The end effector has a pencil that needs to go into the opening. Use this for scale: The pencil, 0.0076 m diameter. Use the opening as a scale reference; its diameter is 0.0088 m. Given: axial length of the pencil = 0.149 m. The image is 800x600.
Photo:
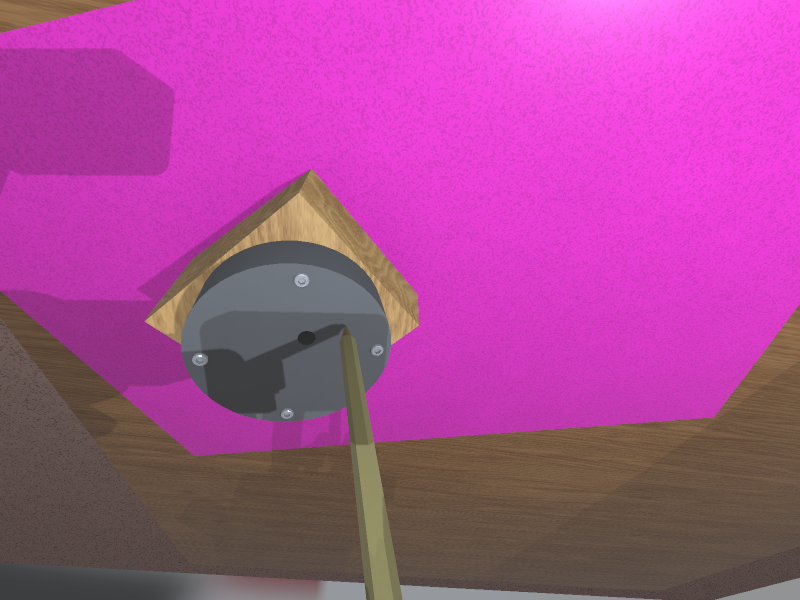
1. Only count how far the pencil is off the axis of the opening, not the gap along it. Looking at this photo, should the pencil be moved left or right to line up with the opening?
It should be moved left.
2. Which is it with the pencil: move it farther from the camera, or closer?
Move it farther from the camera, 6 mm.
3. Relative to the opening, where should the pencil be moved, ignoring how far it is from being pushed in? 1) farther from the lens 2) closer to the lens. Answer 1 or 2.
1
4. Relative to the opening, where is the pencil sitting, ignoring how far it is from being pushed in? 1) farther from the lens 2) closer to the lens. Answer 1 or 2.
2
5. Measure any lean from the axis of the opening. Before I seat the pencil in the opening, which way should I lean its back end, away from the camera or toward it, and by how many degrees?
Away from the camera, by 6 degrees.
